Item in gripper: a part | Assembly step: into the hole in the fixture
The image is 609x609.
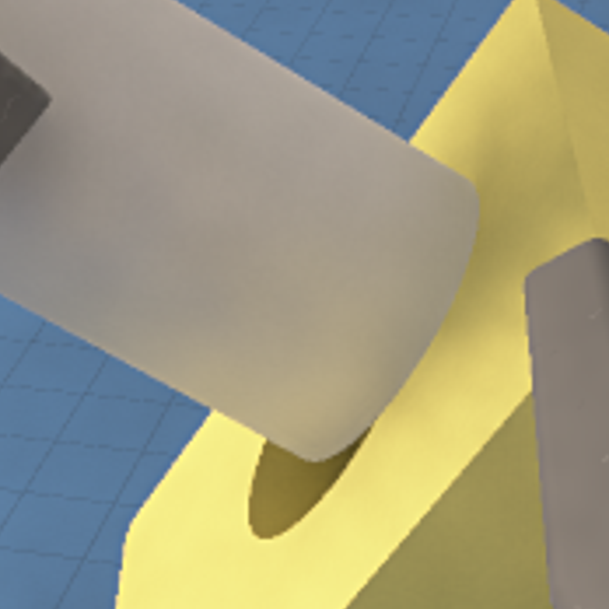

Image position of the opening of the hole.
[331, 400]
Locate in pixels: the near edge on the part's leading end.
[431, 342]
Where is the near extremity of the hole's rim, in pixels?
[372, 427]
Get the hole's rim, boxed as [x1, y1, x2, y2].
[248, 261, 422, 539]
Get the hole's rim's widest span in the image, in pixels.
315 px
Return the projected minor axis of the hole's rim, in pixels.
91 px
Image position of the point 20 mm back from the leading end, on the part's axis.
[235, 235]
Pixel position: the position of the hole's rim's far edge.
[295, 376]
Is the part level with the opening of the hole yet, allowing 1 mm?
yes
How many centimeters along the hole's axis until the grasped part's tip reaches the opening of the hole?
0.06 cm
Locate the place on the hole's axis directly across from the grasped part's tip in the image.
[327, 397]
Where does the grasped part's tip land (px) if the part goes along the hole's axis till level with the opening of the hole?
[385, 322]
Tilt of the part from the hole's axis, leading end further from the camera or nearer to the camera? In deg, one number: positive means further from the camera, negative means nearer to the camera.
1
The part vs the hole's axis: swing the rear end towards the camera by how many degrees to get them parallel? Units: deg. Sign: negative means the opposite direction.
-1
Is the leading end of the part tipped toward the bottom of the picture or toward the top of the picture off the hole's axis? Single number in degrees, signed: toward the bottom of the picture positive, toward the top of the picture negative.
0
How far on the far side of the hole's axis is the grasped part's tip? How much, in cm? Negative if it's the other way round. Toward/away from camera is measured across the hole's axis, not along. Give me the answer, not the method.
-0.34
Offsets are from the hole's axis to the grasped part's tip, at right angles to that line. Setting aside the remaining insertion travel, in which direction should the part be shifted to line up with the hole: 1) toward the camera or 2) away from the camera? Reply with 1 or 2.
2
